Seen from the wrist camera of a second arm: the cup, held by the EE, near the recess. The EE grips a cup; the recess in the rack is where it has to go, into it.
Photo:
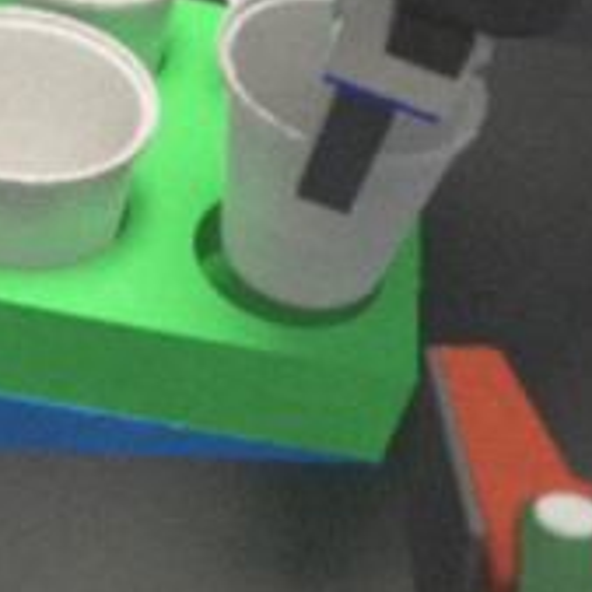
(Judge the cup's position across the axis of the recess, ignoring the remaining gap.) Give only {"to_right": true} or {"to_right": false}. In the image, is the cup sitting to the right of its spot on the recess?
{"to_right": true}
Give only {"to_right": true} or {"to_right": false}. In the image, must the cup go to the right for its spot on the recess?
{"to_right": false}
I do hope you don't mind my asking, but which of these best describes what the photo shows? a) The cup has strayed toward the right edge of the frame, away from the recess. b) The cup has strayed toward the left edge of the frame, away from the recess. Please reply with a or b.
a
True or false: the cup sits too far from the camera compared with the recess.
False
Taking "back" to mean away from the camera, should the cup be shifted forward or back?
back
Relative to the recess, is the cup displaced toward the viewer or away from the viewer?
Toward the viewer
